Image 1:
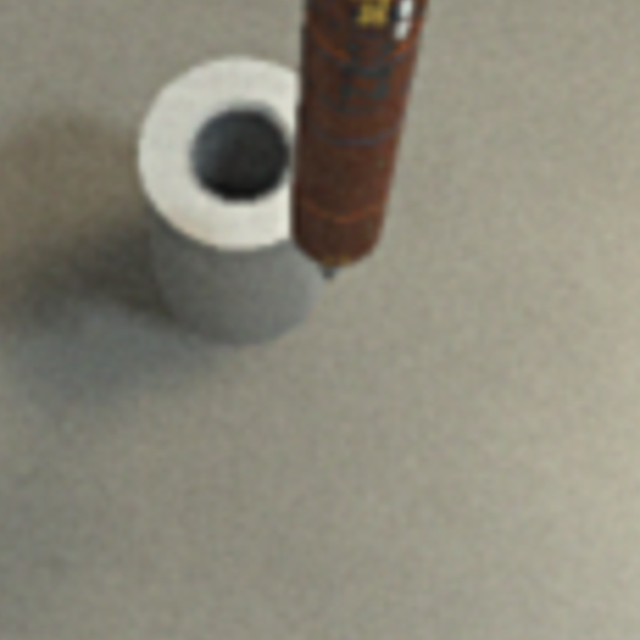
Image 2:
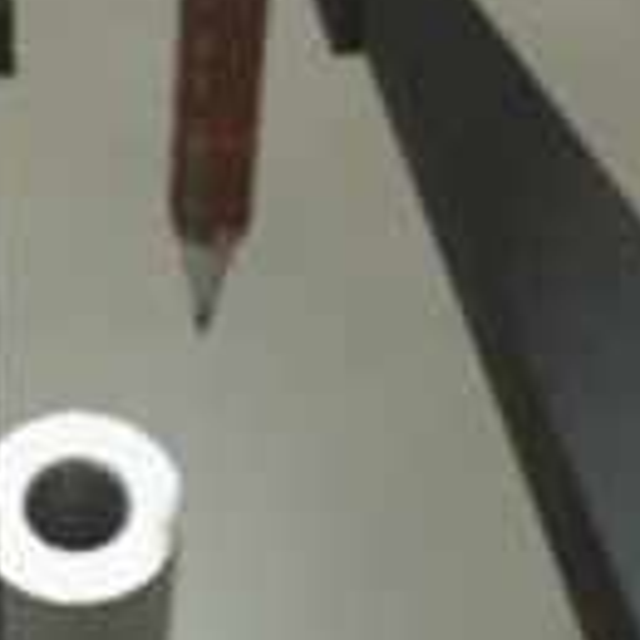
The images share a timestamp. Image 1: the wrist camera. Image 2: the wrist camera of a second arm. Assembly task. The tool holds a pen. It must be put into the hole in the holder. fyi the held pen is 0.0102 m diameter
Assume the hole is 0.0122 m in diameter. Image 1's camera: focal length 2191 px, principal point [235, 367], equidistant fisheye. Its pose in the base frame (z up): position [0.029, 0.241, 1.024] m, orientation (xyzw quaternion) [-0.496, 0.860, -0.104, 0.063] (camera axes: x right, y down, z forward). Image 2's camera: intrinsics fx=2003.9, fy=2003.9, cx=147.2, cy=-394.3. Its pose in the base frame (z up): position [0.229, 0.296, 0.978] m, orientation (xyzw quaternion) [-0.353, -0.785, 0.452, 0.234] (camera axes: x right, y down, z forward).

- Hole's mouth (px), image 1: [239, 152]
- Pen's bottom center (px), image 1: [328, 275]
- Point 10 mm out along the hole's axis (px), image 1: [239, 123]
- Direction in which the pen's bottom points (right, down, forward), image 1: [0.00, 0.25, 0.97]
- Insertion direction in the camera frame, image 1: [0.01, 0.24, 0.97]
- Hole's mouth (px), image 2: [77, 503]
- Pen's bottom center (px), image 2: [201, 331]
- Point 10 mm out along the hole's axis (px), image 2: [79, 446]
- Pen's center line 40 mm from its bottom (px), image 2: [218, 84]
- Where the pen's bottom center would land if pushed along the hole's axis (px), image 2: [196, 394]
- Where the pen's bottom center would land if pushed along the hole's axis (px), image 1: [324, 302]

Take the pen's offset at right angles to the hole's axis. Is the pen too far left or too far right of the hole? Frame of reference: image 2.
right

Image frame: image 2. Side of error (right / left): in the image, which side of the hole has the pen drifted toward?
Right

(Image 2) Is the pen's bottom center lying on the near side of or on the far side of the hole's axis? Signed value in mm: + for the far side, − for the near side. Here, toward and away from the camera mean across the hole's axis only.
16.9

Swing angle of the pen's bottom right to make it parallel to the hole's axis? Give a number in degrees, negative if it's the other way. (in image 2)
-1
